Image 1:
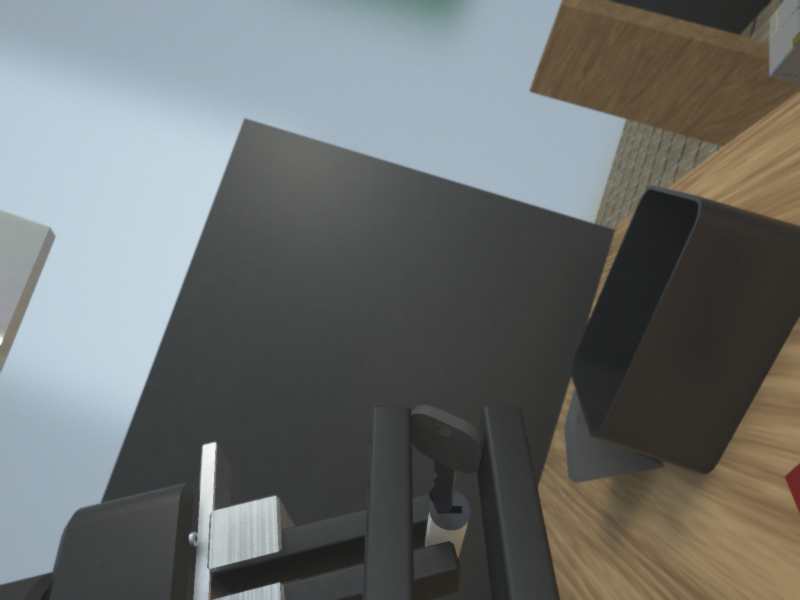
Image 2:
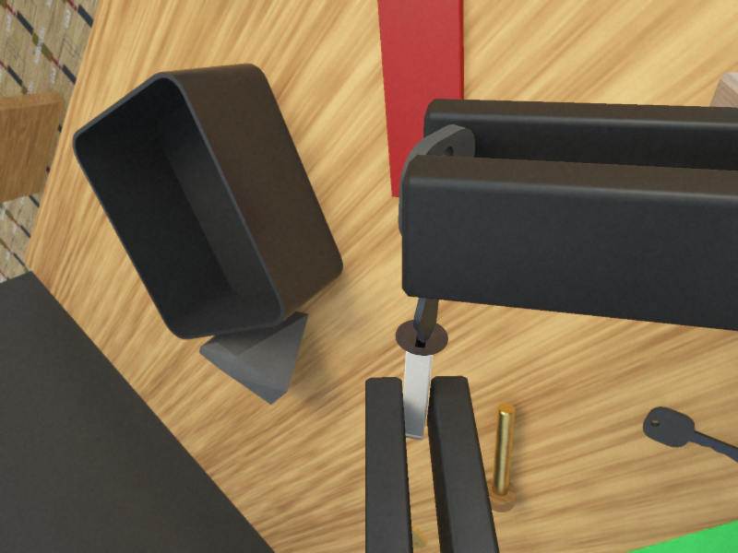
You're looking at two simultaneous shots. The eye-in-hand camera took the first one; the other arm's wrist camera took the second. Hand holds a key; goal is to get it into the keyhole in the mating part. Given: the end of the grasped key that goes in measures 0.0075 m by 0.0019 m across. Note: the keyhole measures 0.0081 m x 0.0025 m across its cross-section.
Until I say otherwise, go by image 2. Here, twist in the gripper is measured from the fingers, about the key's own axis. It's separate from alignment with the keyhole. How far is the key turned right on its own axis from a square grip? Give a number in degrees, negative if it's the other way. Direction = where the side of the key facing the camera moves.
-29

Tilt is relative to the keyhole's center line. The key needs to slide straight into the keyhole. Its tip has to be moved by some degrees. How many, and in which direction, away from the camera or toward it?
2 degrees, toward the camera.

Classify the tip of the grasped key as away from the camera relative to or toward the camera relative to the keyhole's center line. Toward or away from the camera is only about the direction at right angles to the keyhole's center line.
toward

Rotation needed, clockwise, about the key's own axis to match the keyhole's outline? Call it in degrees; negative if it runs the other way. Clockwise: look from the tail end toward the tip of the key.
-29

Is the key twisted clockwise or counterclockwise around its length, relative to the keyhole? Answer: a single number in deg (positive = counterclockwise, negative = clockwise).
-29

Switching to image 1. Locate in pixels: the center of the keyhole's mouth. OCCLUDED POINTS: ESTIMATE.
(449, 509)

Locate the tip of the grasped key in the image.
(439, 508)

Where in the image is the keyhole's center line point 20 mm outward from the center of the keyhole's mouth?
(455, 480)

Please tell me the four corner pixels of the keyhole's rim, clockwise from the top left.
(436, 505), (461, 505), (462, 513), (437, 513)

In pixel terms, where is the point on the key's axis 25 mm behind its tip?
(442, 470)

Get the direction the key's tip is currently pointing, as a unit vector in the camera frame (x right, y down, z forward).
[0.02, 0.71, 0.71]

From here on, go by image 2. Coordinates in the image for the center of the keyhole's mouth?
(421, 336)

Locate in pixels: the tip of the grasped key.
(423, 338)

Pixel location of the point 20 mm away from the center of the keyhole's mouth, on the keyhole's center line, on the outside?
(427, 273)

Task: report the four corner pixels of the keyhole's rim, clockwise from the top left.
(418, 325), (428, 326), (424, 348), (414, 346)

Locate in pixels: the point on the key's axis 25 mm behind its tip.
(431, 257)

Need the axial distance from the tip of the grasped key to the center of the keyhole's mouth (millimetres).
2.5

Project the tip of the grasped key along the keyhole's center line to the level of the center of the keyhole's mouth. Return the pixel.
(422, 346)

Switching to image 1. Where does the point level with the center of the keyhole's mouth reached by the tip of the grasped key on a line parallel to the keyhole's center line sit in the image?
(439, 511)

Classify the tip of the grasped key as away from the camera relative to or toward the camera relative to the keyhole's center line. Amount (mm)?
1.5 mm toward

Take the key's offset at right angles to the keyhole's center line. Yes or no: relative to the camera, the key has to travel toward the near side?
No
